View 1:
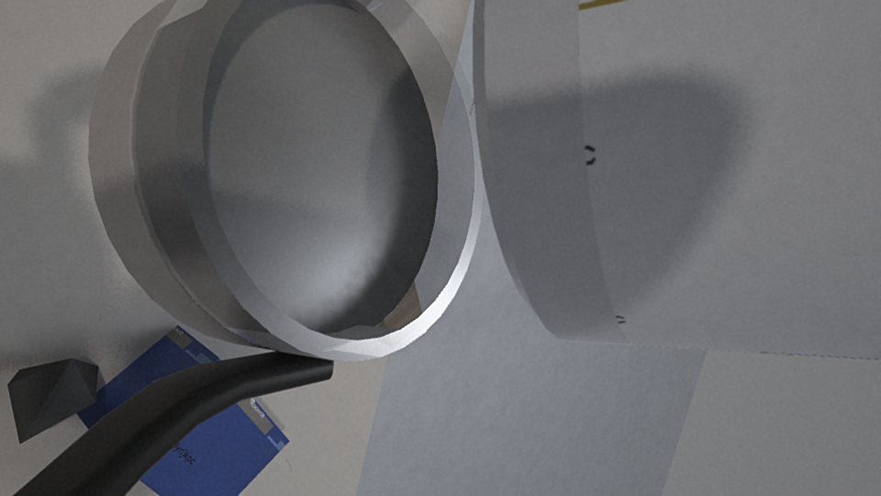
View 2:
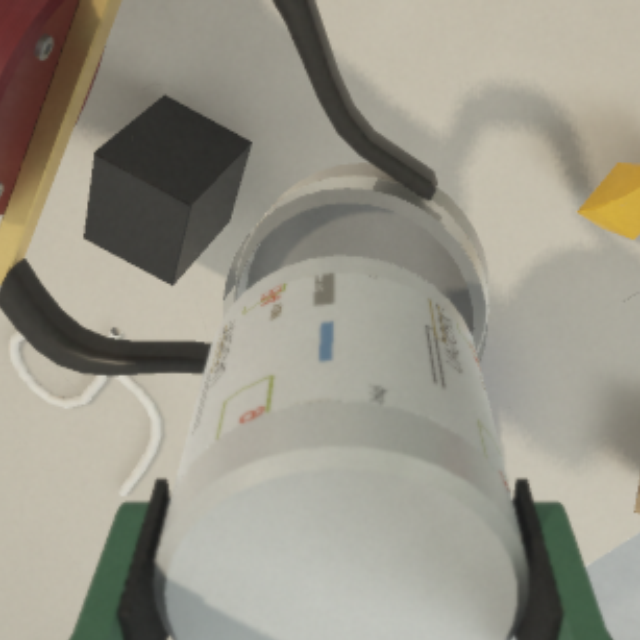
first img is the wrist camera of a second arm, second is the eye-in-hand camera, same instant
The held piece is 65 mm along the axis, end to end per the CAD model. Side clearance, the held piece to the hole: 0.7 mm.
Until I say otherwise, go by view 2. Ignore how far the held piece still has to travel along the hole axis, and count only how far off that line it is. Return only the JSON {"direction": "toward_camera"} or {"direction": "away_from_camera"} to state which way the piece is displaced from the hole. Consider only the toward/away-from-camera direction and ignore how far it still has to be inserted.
{"direction": "toward_camera"}
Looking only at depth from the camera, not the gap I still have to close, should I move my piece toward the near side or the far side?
Toward the far side.
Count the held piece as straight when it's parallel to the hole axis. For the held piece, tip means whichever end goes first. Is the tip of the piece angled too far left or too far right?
Too far left
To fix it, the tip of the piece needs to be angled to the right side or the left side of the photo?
It needs to be angled to the right side.
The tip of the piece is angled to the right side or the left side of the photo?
It is angled to the left side.
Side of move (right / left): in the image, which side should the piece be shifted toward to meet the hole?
Left
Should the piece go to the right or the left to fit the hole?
It should go to the left.
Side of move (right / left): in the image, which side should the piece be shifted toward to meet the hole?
Left
